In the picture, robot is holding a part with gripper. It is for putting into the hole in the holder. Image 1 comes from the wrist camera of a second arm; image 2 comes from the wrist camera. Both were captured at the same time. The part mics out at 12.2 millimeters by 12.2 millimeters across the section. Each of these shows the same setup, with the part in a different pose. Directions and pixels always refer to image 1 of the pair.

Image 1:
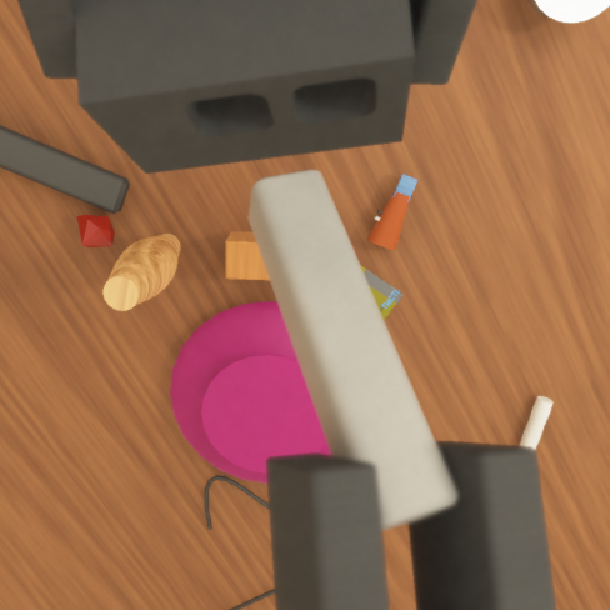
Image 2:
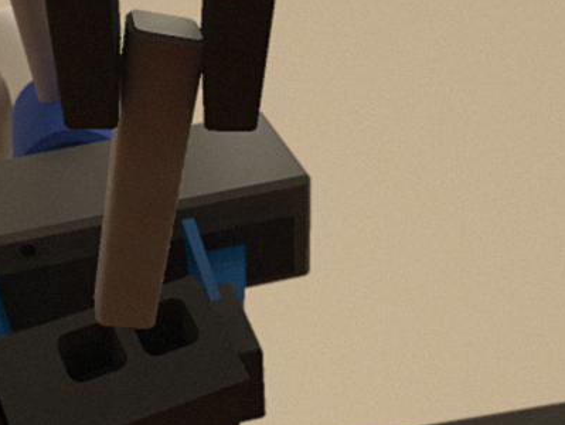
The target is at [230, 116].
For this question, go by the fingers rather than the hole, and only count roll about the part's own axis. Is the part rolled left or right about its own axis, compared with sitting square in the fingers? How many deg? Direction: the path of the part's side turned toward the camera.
left, 6°

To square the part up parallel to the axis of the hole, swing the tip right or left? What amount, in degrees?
right, 14°
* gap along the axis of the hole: 14 mm

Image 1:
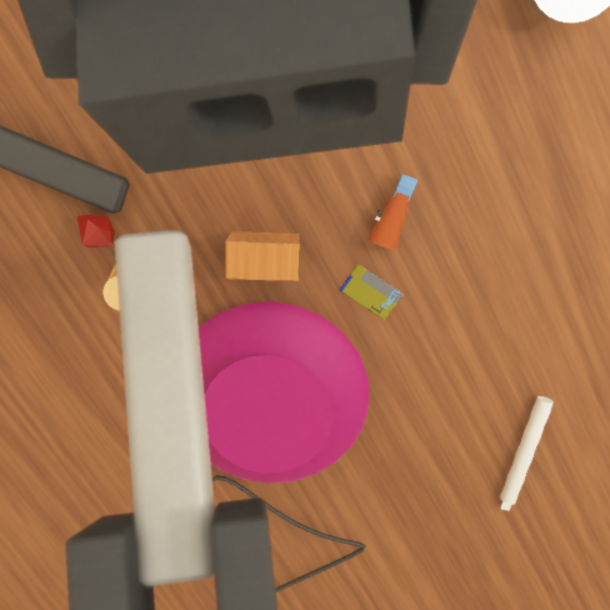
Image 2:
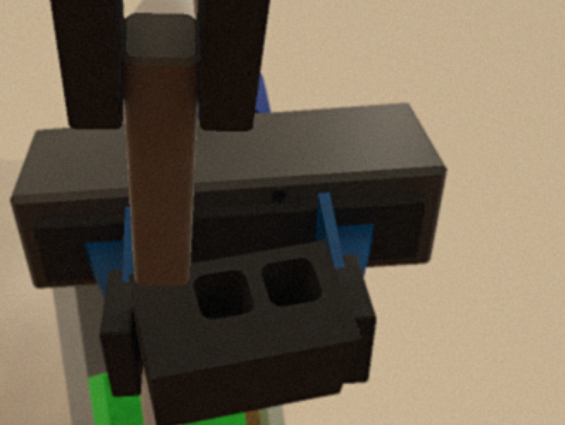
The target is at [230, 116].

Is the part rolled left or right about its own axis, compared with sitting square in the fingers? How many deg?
0°

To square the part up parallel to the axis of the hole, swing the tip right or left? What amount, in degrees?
right, 2°
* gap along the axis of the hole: 20 mm
